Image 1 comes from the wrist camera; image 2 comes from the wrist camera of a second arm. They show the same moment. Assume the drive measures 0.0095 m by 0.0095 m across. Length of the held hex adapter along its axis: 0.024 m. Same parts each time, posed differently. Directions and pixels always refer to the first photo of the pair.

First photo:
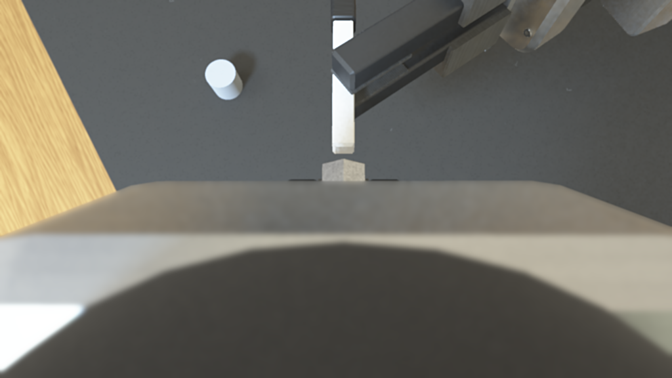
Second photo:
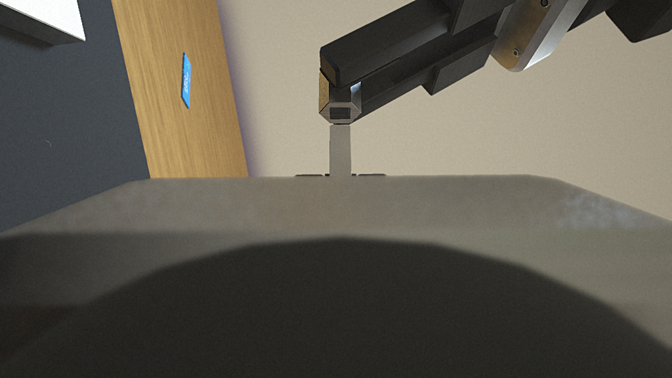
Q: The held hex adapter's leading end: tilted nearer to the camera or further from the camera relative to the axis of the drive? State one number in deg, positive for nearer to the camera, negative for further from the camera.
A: 0
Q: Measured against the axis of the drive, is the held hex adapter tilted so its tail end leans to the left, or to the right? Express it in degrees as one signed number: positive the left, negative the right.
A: 0
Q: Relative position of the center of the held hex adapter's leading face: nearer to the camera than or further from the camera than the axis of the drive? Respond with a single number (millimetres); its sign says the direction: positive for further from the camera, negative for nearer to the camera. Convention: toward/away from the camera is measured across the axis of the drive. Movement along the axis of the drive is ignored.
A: 0.0

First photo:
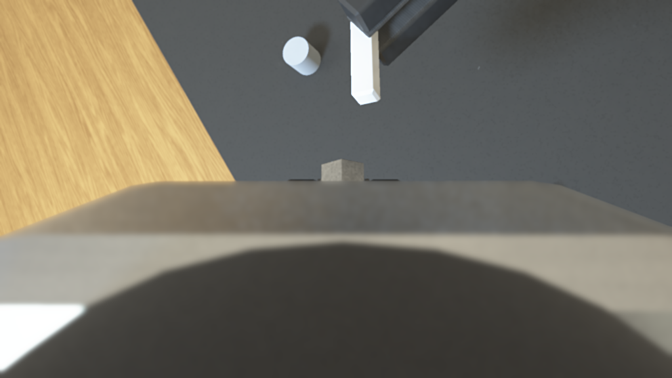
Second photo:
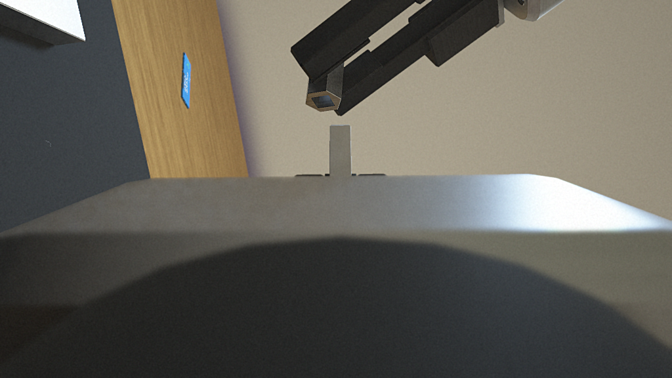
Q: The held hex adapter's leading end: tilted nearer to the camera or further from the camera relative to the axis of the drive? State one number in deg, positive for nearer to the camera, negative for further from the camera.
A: -4
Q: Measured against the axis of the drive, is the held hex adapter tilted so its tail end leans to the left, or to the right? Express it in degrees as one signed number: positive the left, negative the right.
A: 0
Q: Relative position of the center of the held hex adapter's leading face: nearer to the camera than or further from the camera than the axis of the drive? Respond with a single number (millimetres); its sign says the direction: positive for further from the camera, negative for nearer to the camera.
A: 13.4

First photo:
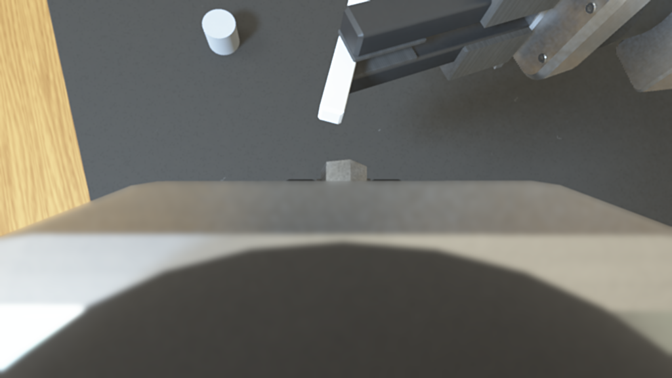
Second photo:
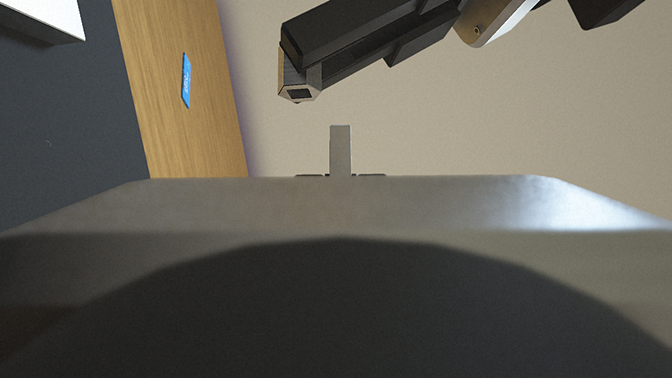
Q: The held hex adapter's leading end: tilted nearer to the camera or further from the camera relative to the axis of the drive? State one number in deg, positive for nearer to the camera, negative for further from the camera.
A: 1
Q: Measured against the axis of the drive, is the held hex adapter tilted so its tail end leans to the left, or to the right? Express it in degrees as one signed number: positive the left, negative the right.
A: -12
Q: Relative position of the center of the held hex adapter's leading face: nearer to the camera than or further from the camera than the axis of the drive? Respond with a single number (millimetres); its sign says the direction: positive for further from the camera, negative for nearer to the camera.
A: 18.5

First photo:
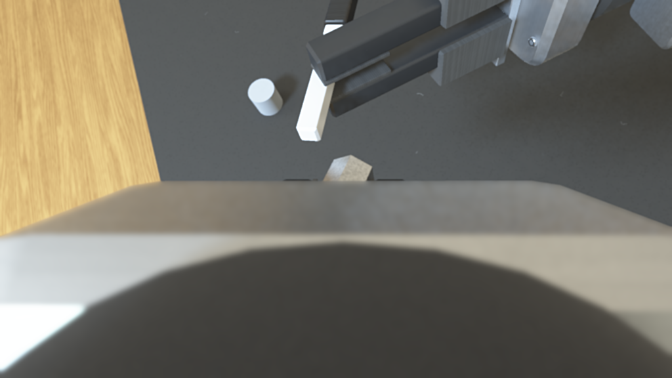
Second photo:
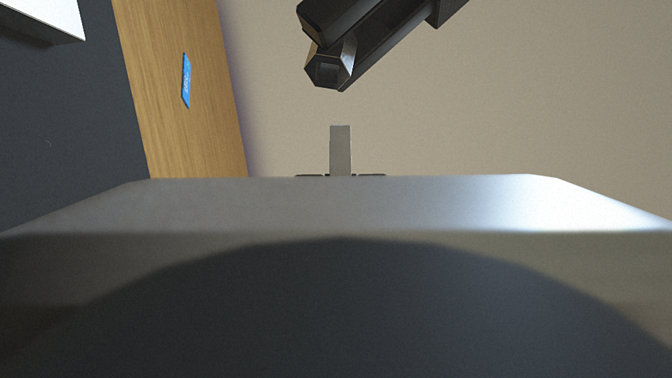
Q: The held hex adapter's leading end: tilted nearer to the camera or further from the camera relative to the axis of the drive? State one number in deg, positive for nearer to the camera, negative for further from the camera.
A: -6
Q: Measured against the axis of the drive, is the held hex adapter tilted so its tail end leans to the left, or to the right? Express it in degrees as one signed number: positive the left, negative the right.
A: 12

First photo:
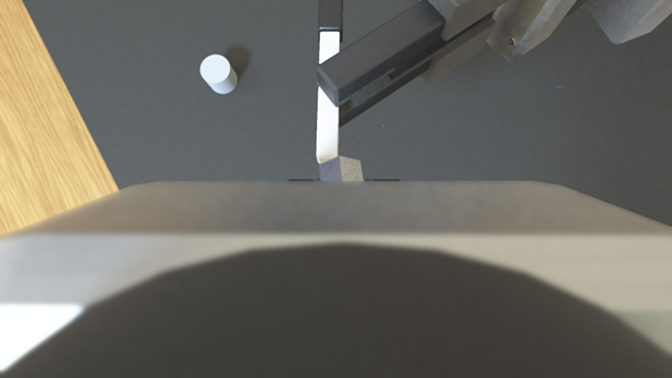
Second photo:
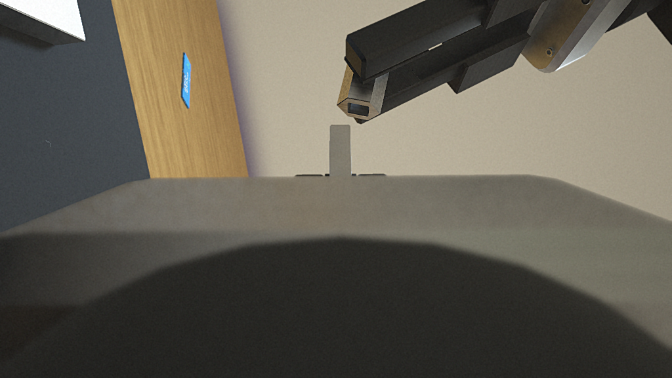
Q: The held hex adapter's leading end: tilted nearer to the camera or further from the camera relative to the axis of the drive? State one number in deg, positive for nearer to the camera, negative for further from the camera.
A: -14
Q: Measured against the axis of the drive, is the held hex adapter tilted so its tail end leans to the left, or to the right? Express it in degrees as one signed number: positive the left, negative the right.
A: -7
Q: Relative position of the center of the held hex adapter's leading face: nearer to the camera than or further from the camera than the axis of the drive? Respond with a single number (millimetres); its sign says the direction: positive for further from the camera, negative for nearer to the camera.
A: -8.5

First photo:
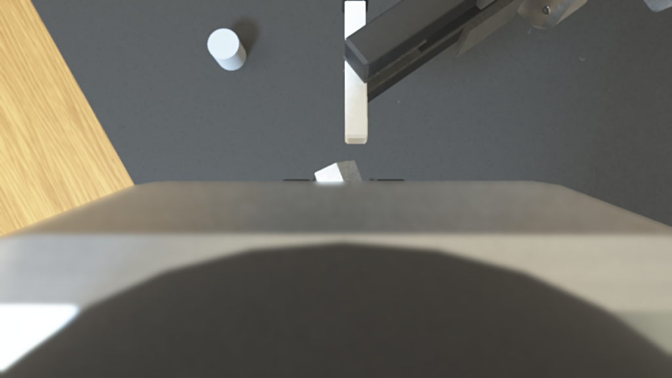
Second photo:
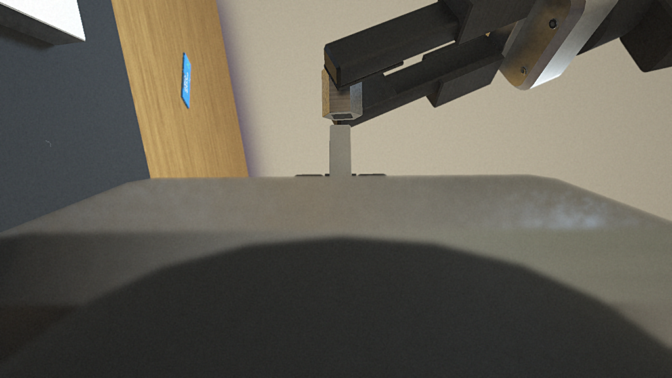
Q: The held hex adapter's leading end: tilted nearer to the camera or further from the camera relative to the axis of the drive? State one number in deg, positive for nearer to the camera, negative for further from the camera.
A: 1
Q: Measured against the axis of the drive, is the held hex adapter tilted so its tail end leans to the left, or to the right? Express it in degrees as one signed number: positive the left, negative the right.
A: -20
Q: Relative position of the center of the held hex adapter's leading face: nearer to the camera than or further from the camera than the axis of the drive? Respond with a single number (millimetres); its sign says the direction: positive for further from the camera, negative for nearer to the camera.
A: -1.2
